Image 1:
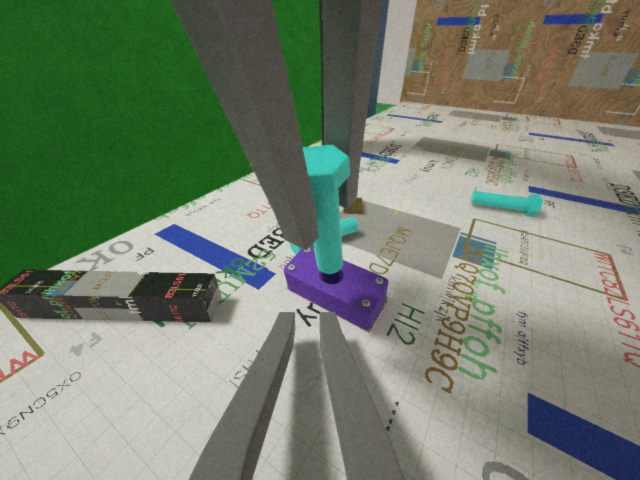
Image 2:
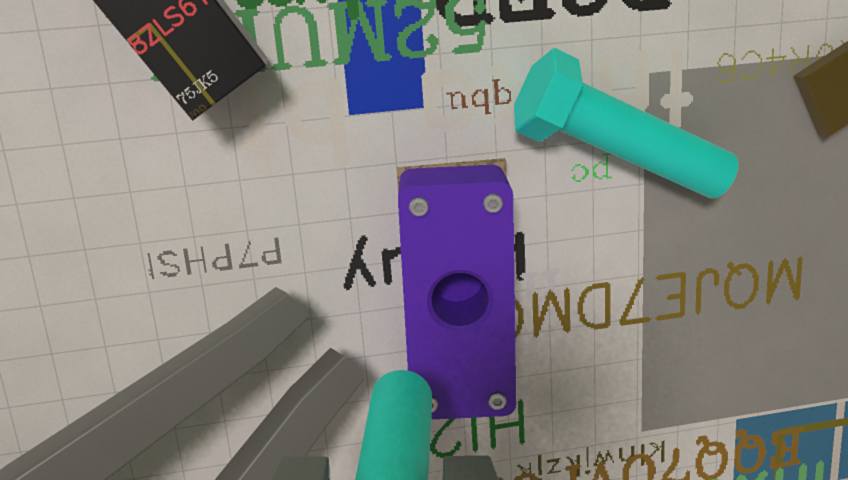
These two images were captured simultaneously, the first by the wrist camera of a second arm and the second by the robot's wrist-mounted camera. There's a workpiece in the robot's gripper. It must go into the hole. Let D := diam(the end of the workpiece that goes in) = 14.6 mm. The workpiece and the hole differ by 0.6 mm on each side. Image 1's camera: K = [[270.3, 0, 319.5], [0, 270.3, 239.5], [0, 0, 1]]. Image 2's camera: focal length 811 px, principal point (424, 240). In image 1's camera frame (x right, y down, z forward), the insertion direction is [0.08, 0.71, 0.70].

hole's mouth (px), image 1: (332, 273)
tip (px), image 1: (330, 263)
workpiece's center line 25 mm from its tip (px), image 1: (326, 231)
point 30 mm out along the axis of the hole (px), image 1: (329, 243)
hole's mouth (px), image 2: (460, 301)
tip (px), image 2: (401, 397)
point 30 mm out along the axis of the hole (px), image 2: (466, 348)
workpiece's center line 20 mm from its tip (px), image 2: (396, 442)
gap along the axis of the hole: 33.7 mm
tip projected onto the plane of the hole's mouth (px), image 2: (403, 338)
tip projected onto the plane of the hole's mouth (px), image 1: (332, 297)

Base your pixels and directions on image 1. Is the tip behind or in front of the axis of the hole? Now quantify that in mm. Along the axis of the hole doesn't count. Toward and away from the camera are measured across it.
19.2 mm in front

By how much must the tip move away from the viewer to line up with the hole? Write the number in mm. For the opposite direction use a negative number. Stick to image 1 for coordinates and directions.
19.2

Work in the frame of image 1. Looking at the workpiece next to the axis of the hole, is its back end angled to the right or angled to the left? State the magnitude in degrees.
1 degree left

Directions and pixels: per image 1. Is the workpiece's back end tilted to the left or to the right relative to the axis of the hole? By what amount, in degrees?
1 degree left

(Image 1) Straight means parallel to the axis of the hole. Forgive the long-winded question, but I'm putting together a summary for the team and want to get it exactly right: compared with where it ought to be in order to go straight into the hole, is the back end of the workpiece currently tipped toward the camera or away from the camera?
Toward
